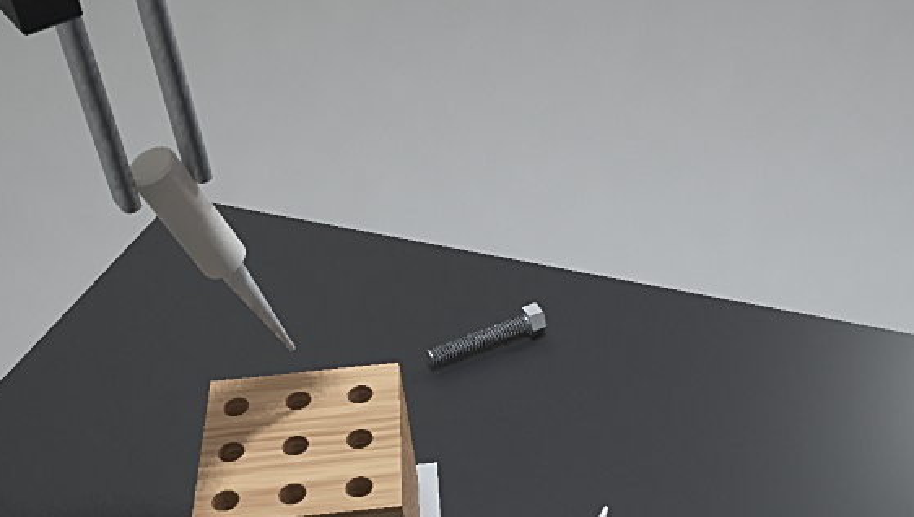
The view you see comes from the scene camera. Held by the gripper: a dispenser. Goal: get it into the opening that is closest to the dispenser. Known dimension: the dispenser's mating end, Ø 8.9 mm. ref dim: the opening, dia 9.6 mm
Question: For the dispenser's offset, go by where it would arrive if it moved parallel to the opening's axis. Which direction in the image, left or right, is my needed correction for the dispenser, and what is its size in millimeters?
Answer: Left, 2.5 mm
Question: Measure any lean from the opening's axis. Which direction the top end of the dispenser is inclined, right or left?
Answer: It is inclined to the left.
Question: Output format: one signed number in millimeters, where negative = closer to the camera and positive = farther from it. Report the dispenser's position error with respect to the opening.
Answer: -5.8
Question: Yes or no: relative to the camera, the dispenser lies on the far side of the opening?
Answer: No
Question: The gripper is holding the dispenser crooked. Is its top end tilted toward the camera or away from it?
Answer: toward
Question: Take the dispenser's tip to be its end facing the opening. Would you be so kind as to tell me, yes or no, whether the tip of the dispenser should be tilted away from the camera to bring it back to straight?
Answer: No
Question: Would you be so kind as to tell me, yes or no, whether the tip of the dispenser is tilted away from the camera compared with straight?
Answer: Yes
